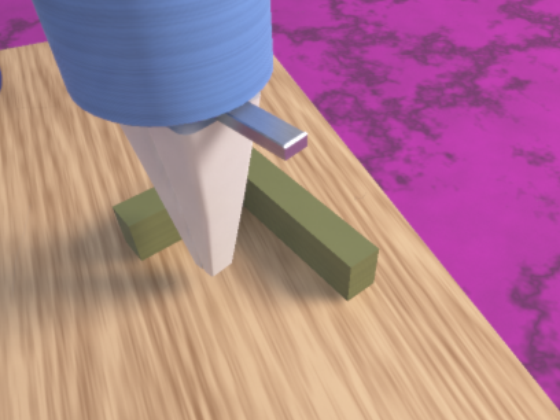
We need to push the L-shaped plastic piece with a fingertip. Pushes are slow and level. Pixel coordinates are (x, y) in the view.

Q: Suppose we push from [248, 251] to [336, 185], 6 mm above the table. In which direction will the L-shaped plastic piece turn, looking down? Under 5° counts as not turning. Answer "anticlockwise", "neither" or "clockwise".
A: anticlockwise
